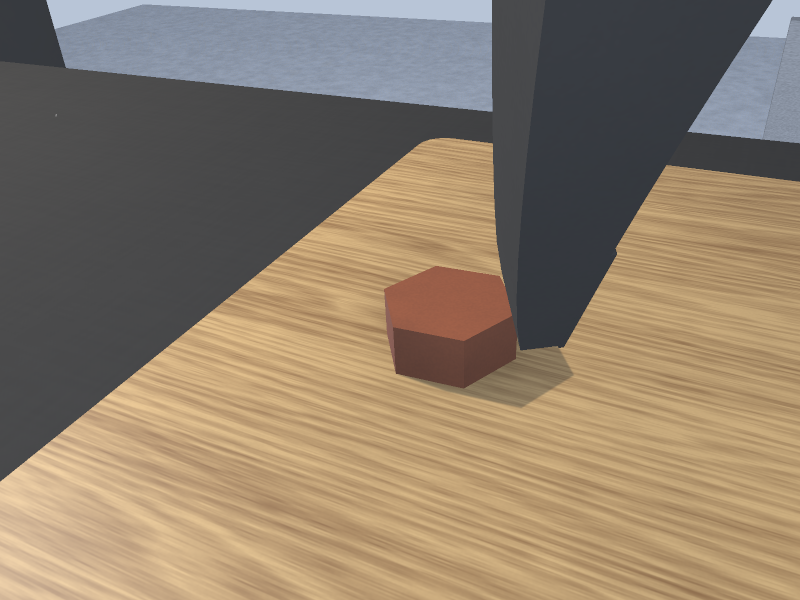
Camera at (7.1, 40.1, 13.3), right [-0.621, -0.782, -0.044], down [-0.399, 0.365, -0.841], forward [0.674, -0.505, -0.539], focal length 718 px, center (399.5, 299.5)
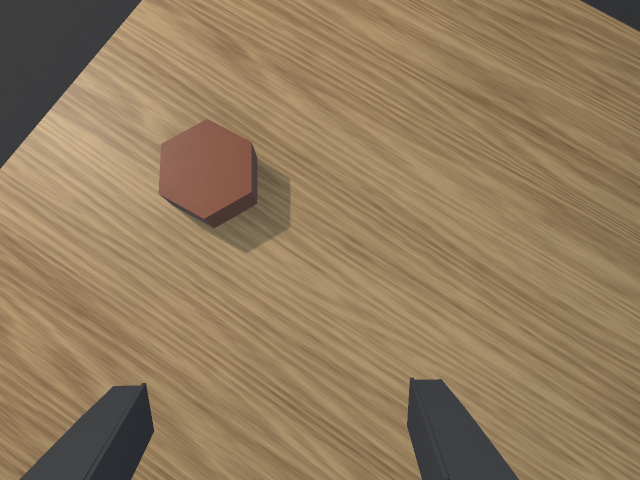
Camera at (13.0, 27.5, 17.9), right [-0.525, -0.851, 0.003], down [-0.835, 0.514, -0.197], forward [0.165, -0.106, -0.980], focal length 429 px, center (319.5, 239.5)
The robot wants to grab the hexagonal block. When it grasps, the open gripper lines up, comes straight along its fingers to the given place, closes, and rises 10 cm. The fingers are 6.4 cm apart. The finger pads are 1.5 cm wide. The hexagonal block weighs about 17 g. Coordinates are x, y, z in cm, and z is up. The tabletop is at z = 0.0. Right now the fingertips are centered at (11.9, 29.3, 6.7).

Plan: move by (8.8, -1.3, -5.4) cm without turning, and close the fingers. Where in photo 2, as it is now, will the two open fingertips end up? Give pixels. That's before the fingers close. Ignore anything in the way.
(130, 172) and (287, 169)

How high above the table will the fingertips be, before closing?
1.2 cm

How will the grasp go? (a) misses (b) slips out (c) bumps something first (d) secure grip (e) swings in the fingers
d
